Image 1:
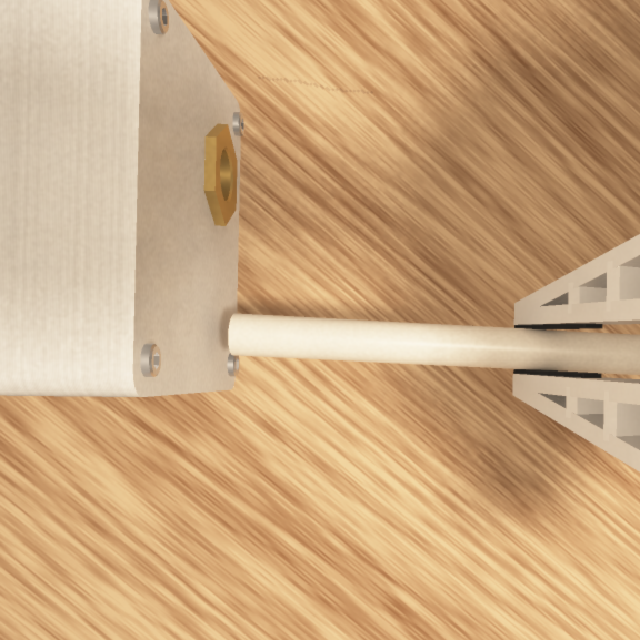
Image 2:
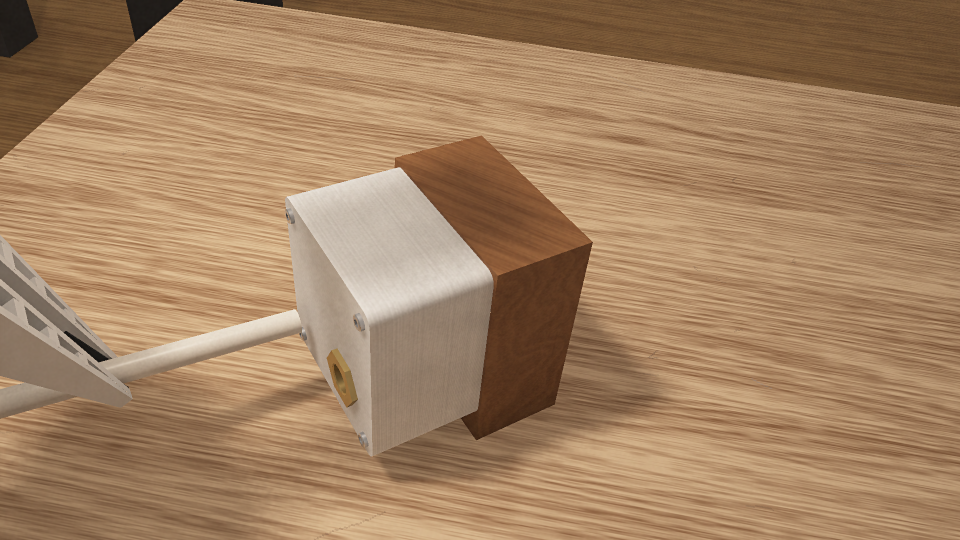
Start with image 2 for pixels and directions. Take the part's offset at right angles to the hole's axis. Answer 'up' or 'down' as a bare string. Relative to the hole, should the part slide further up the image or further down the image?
down
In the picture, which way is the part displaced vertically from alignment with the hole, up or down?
Up
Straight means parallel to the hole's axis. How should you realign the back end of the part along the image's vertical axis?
Tilt it down
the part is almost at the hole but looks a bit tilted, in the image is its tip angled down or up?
its tip is angled down.
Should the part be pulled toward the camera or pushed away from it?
pulled
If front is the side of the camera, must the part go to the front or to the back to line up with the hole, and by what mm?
To the front, 22 mm.
